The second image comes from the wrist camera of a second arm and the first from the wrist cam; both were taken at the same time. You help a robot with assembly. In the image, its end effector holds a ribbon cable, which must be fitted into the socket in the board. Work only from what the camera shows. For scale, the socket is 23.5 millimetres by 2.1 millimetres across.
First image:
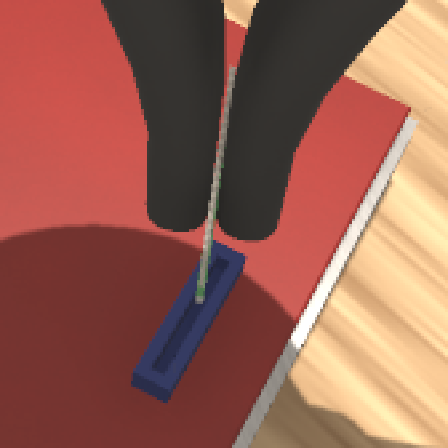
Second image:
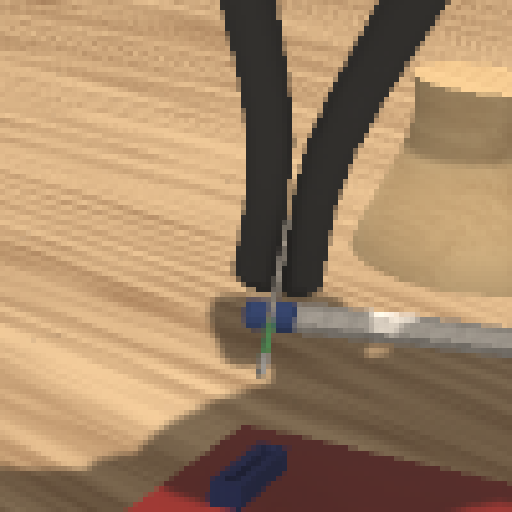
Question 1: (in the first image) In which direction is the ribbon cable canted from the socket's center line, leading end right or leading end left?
right
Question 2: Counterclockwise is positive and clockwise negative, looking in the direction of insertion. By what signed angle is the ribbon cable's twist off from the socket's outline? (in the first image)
+19°
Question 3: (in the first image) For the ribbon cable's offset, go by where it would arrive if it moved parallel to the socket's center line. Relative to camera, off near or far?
Far
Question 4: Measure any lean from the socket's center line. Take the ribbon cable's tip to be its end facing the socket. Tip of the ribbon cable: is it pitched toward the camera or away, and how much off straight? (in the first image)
Away, 18°
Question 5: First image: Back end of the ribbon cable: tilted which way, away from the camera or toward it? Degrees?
Toward the camera, 18°
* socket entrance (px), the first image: (191, 312)
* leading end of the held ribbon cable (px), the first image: (210, 227)
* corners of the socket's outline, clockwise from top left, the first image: (218, 254), (229, 260), (163, 373), (151, 367)
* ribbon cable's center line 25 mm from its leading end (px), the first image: (217, 169)
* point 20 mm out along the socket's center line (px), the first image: (208, 245)
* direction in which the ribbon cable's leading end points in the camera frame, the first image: [-0.04, 0.12, 0.99]
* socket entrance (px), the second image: (250, 463)
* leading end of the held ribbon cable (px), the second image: (260, 376)
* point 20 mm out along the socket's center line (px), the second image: (261, 366)
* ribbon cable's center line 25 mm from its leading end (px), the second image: (281, 248)
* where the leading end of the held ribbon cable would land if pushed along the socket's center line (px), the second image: (250, 469)
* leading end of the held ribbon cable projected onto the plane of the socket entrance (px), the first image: (194, 292)
